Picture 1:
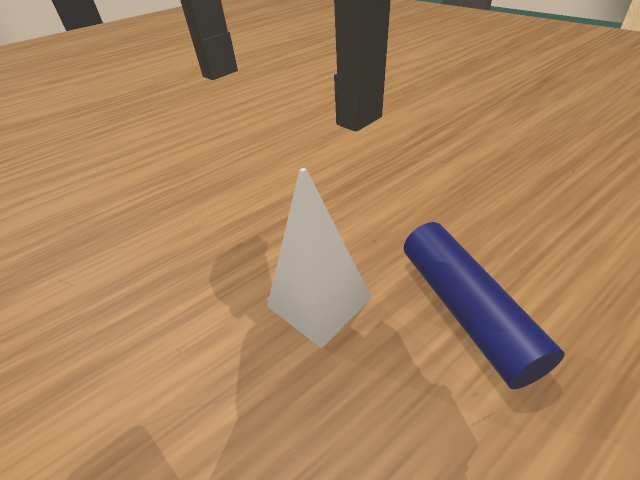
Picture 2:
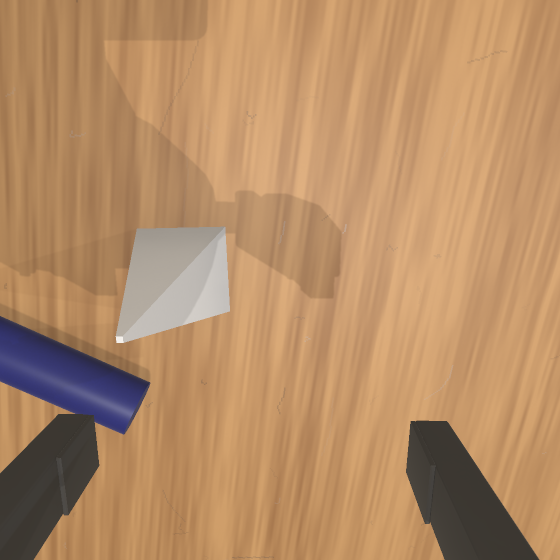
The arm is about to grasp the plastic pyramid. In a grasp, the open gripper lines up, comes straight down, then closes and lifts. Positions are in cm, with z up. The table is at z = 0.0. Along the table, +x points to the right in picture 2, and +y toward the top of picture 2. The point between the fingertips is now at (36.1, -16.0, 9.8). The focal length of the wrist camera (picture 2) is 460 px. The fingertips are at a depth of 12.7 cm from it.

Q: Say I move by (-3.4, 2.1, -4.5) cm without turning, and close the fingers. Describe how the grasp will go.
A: It's held firmly, and lifts cleanly.

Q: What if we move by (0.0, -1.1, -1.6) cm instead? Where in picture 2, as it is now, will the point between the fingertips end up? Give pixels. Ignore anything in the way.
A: (256, 443)

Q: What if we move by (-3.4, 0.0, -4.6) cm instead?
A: (170, 368)
